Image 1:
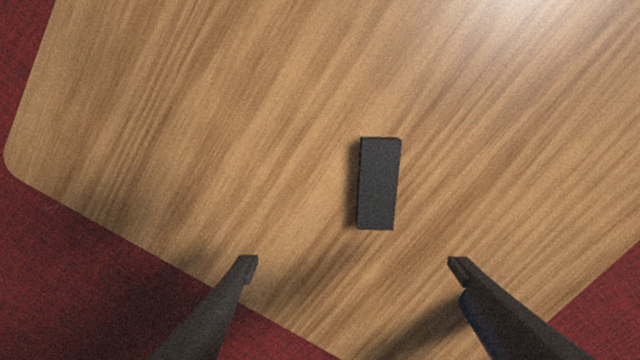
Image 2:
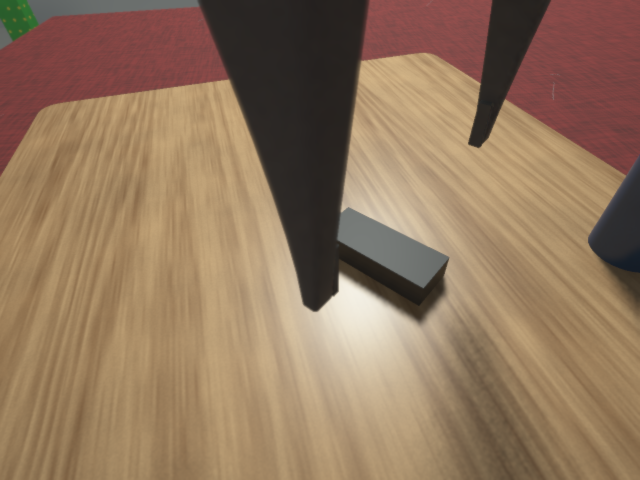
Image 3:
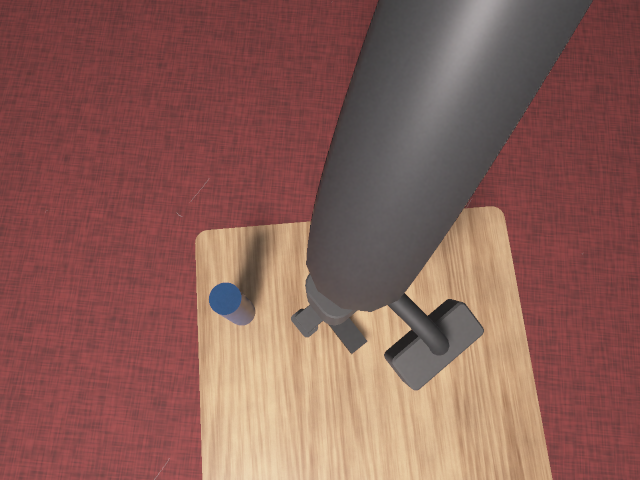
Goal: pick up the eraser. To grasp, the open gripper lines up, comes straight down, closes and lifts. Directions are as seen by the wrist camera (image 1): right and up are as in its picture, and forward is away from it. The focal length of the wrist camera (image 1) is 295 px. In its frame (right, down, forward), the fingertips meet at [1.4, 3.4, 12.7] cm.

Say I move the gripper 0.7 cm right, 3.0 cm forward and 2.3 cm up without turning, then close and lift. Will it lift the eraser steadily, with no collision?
No.

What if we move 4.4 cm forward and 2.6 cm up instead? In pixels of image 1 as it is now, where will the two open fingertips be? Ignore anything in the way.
[274, 193] and [414, 193]

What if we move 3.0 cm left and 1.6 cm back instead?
[171, 269] and [385, 271]

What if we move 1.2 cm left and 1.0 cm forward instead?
[237, 252] and [411, 254]

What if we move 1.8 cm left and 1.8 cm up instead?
[217, 216] and [405, 217]
